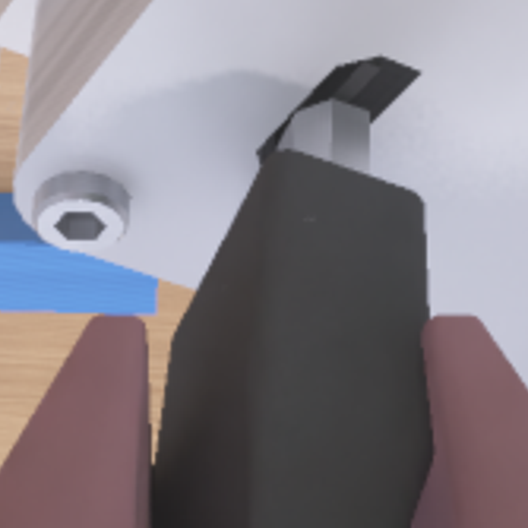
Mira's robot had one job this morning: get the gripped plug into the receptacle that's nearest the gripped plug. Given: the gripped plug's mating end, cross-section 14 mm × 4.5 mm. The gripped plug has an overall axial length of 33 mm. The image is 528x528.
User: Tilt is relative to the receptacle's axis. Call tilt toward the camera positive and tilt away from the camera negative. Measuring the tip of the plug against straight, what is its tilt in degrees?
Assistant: -10°
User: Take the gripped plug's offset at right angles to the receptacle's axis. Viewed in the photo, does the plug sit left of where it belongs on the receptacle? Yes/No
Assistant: Yes
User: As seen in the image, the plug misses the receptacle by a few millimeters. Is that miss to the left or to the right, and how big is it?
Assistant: To the left, 2 mm
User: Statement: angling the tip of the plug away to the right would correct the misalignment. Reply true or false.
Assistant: false
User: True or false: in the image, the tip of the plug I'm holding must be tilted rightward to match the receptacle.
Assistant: False
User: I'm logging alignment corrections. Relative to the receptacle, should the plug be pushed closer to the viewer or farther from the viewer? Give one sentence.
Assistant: It should be pushed closer to the viewer.
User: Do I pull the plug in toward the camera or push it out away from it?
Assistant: Pull it in toward the camera, 4 mm.
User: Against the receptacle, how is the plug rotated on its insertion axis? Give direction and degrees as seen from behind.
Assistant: Anticlockwise 10°
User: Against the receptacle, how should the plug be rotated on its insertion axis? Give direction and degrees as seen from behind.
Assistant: Clockwise 10°
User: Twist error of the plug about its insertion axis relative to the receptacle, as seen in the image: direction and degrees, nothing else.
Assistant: counterclockwise 10°
